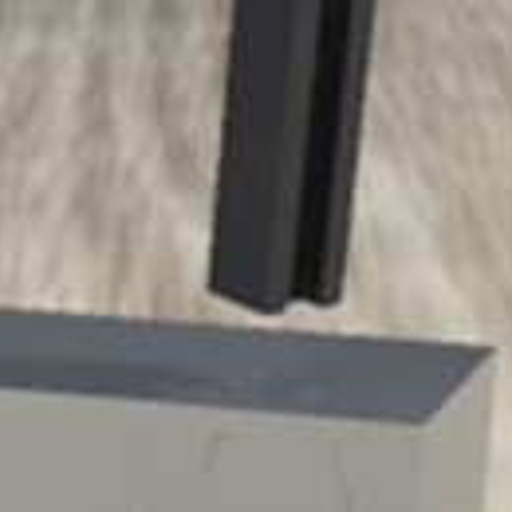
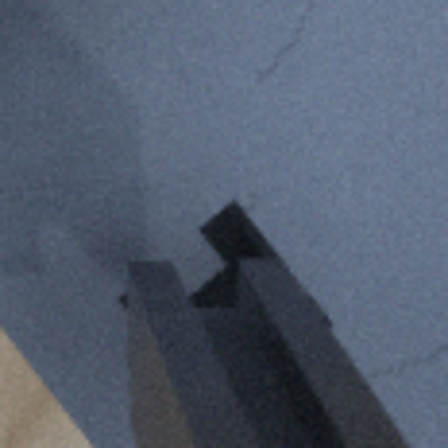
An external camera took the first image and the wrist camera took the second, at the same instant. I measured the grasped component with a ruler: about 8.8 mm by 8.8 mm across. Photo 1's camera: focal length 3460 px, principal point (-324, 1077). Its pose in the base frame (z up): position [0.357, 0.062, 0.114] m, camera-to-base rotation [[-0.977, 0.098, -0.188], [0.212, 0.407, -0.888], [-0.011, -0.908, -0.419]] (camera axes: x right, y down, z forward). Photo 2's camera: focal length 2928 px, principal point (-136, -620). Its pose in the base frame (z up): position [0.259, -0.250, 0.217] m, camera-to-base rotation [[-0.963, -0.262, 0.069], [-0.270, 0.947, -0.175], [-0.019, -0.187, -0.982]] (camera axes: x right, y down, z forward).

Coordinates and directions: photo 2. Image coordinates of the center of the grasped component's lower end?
(205, 339)
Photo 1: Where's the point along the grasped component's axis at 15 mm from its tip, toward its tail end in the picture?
(290, 134)
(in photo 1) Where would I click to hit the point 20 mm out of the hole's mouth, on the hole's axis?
(294, 162)
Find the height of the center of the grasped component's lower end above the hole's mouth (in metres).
0.0079
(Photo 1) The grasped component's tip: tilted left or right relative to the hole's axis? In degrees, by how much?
2° left
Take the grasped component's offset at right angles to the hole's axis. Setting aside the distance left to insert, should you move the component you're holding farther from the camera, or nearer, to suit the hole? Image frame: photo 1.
Farther
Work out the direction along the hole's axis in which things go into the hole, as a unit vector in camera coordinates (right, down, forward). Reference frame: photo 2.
[0.02, 0.19, 0.98]
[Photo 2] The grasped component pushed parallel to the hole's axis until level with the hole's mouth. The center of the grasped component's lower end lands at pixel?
(192, 321)
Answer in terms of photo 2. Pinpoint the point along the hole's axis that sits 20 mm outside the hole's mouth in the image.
(264, 359)
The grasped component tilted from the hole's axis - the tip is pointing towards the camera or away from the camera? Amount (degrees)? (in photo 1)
3° away
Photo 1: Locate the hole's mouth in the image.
(280, 384)
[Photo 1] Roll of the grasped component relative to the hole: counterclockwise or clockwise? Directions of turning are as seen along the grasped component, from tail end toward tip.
clockwise
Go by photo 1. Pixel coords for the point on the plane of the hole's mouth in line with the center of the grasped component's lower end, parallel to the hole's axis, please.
(267, 387)
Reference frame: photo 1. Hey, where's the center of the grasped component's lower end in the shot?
(273, 301)
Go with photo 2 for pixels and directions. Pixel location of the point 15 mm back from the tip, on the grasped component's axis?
(233, 400)
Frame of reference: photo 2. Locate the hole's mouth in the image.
(225, 311)
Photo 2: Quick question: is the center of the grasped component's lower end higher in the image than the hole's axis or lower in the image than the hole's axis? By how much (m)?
0.0006 m lower
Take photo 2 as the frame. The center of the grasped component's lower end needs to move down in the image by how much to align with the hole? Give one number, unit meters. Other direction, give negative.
-0.0006
